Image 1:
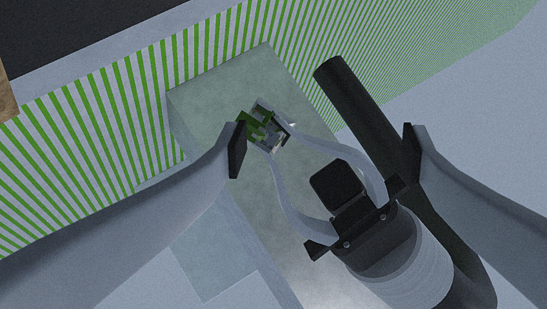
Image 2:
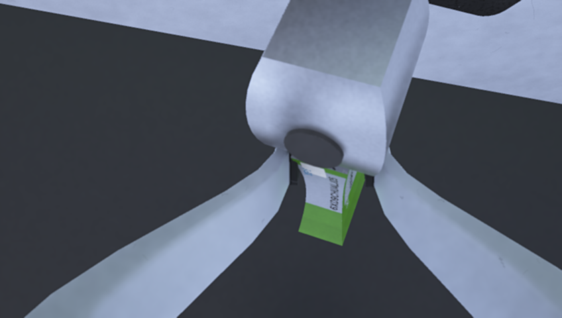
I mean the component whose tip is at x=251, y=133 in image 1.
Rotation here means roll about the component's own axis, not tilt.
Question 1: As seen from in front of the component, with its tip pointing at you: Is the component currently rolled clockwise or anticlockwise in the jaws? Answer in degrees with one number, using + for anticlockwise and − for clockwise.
+17

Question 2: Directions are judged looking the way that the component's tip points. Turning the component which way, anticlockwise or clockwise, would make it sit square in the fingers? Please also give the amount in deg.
Anticlockwise, 17 deg

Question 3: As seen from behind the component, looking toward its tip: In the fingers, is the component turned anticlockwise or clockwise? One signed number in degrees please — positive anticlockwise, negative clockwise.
-17
